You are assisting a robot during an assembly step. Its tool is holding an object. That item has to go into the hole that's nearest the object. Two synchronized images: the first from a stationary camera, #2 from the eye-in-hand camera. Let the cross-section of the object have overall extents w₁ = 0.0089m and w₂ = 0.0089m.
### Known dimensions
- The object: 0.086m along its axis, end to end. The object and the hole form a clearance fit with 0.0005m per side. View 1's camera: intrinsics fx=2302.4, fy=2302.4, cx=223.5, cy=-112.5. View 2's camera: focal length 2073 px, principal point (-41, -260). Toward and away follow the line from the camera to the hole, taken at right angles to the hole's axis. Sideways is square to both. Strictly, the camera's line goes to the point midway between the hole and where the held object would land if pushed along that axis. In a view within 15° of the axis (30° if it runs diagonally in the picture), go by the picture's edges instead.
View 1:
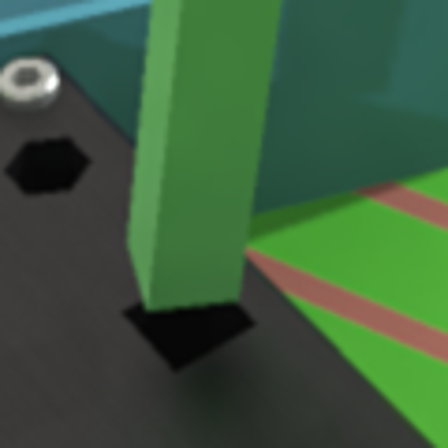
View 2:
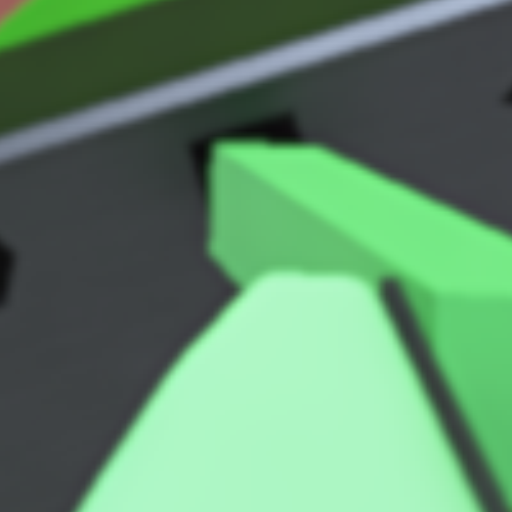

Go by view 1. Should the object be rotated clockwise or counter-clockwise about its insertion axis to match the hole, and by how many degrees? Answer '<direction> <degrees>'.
counter-clockwise 21
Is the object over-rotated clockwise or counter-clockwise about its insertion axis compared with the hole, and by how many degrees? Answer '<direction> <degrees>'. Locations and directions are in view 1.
clockwise 21
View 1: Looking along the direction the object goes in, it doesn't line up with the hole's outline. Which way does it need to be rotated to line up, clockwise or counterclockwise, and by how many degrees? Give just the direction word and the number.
counterclockwise 21
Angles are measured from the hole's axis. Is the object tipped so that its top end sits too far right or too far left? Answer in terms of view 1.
right
